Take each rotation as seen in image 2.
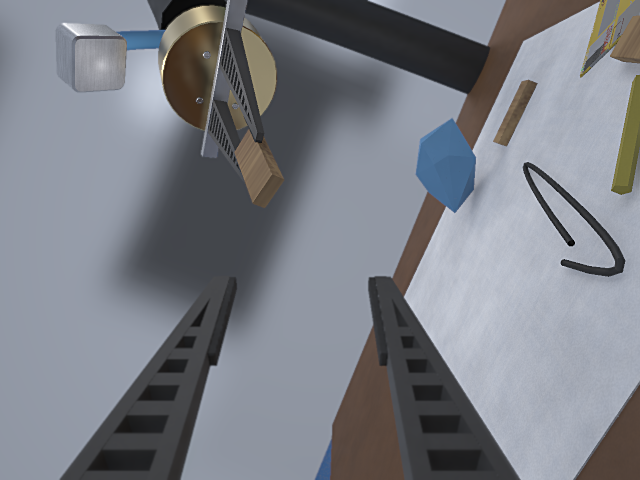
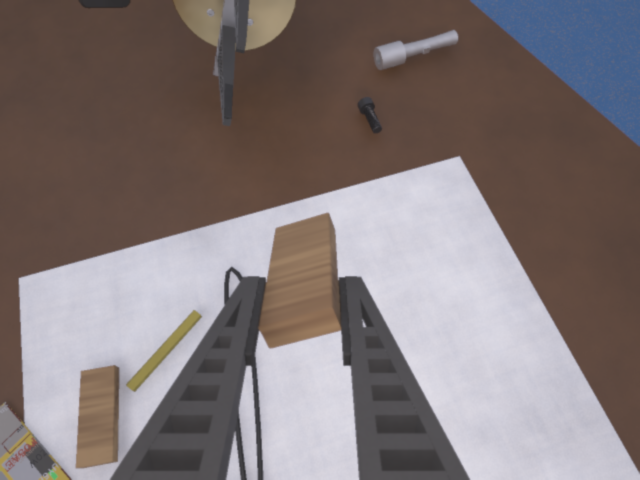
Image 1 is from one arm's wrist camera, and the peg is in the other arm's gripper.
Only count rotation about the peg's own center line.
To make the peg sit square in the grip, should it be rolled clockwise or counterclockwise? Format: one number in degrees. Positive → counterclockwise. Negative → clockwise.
-19
